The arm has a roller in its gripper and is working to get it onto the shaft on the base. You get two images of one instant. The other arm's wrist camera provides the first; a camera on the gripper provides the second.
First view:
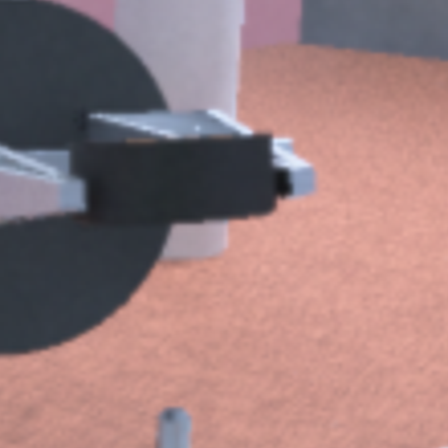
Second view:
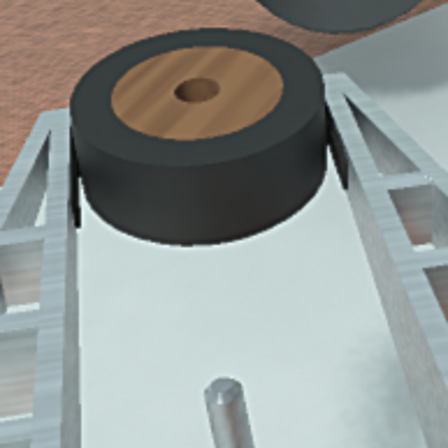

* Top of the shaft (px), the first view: [175, 409]
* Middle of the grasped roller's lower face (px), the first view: [174, 218]
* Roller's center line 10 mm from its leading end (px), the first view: [171, 151]
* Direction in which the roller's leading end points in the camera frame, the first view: [0.05, 1.00, -0.07]
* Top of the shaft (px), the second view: [221, 384]
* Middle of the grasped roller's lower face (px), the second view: [205, 170]
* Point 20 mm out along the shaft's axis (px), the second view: [194, 256]
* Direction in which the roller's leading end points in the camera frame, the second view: [0.05, 0.88, 0.47]
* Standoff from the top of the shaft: 30.4 mm
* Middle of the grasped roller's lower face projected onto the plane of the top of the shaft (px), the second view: [245, 367]
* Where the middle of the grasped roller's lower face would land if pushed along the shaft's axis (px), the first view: [157, 415]

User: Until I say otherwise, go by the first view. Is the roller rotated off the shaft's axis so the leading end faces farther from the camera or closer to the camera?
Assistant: Closer

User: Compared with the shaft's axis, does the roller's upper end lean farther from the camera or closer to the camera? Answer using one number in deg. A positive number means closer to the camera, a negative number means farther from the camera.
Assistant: -8

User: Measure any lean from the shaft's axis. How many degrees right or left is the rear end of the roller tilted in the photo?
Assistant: 7° left.

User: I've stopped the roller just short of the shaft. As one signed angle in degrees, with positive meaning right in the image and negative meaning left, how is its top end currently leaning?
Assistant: -7°

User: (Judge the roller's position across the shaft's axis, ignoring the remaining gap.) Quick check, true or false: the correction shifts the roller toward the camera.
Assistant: False

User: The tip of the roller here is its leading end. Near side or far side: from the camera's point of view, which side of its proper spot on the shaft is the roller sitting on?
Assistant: Near side

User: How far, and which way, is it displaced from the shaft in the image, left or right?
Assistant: 2.5 mm left

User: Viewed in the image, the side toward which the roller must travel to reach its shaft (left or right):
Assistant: Right

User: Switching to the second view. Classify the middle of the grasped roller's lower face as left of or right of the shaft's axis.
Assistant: Right

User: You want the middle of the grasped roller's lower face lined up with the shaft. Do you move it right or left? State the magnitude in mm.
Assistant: Left, 3.6 mm

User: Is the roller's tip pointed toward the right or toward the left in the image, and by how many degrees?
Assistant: Toward the left, 4°

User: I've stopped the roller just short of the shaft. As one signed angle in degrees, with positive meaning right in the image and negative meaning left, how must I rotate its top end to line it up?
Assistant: -4°
